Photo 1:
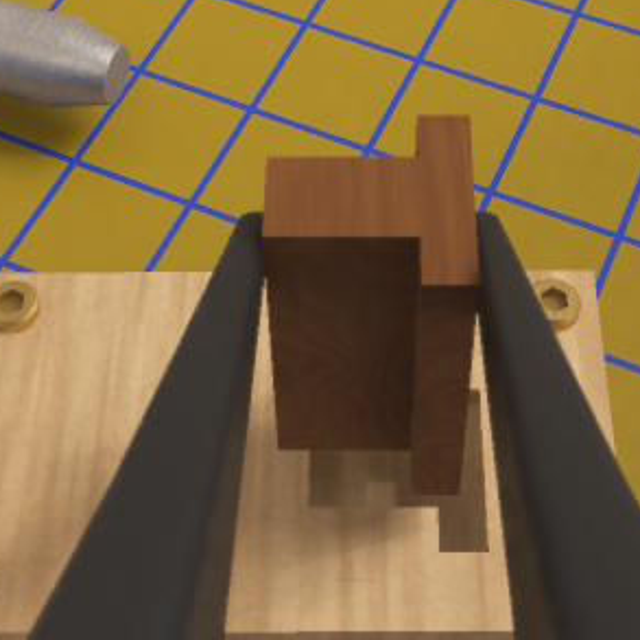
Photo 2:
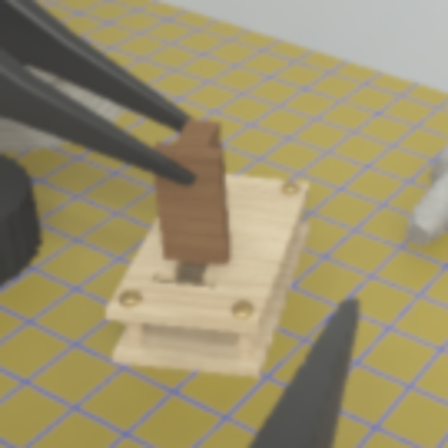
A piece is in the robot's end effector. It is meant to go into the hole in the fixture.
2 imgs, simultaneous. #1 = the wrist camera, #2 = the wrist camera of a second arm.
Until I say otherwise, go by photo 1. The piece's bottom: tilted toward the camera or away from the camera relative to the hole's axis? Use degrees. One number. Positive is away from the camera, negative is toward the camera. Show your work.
If it were straight, the piece would be seen about 30° from end-on
It's seen about 30° from end-on
Its upper end leans 30 - 30 = 0°
Answer: 0
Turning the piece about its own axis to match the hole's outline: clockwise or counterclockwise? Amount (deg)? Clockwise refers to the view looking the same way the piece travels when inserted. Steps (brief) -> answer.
Across its bottom, its midline runs from (279, 412) to (456, 412)
Matched to the hole, that would run from (279, 412) to (456, 412)
So it's rolled about 0°
Answer: 0 degrees
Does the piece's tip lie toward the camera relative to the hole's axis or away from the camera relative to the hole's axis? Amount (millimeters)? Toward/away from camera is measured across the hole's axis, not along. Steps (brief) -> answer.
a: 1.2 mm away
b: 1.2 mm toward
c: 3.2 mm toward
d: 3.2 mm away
Photo 1: bottom at (368, 412), hole at (396, 467)
Photo 2: bottom at (204, 243), hole at (192, 265)
Let g be the gap along the axis, d the offset away from photo 1's camera, and s the offset to the right in photo 1
s ≈ -3.2 mm
In photo 1 it looks 5.8 mm out along the axis: 0.47 g + 0.89 d + 0.02 s = 5.8
In photo 2 it looks 6.3 mm out along the axis: 0.79 g - 0.22 d - 0.58 s = 6.3
Solving: g = 6.5 mm, d = 3.2 mm
Answer: d
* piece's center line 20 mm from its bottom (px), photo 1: (368, 311)
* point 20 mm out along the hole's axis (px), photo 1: (398, 373)
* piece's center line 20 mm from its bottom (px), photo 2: (199, 191)
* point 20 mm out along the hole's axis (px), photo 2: (187, 213)
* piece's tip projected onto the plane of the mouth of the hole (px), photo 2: (205, 259)
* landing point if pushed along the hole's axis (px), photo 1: (368, 441)
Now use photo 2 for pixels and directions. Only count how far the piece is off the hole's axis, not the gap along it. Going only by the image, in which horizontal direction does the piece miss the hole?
Rightward
